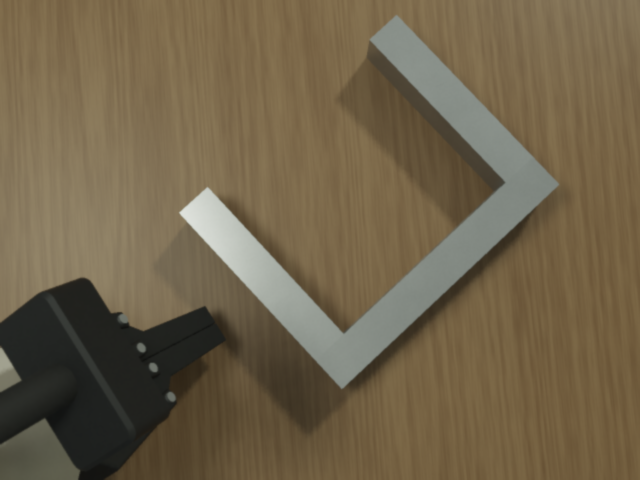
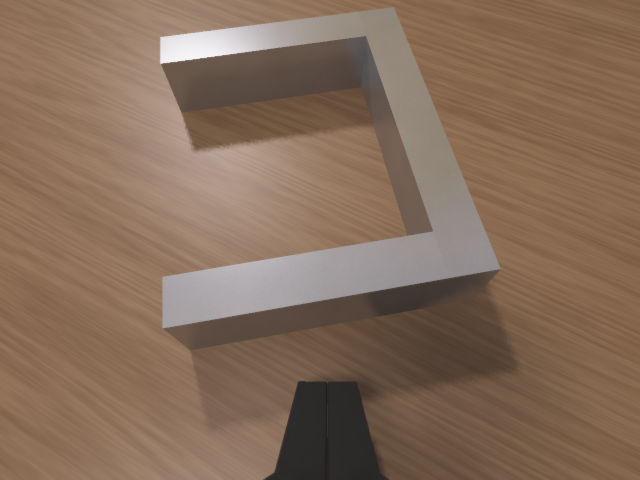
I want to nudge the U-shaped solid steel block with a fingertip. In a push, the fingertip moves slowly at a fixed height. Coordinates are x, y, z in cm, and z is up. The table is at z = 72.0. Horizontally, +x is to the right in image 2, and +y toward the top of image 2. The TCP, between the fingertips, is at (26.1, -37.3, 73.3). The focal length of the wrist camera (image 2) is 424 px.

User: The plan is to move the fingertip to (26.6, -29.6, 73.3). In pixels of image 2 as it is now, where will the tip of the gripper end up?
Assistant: (338, 215)

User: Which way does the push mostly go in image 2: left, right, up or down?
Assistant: up

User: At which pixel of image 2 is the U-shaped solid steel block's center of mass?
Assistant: (338, 152)

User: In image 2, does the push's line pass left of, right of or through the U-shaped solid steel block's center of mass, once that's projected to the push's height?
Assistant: Through it

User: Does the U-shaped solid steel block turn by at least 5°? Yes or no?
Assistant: No

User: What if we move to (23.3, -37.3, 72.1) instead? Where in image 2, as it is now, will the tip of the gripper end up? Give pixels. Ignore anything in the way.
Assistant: (251, 414)
